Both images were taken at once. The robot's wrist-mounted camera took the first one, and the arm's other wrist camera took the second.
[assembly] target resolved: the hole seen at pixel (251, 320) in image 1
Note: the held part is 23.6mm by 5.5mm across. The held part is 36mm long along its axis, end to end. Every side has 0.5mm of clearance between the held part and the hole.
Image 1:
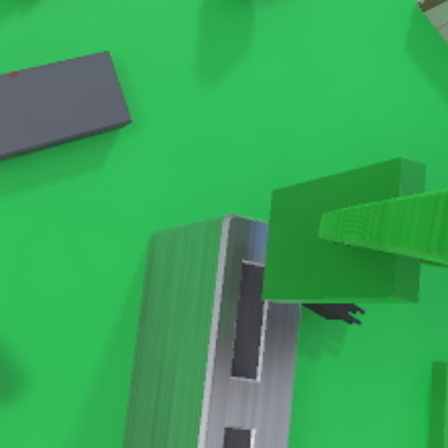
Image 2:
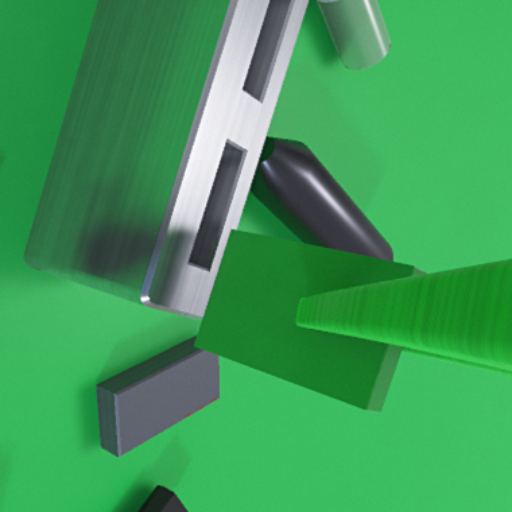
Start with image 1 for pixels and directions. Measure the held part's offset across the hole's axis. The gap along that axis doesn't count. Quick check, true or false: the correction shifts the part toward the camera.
True
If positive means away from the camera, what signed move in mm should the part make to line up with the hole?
-3.4 mm
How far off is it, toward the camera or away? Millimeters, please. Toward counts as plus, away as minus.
-3.4 mm
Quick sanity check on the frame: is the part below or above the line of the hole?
Above
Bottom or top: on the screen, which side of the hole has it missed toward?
top
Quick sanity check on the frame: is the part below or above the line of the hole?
Above
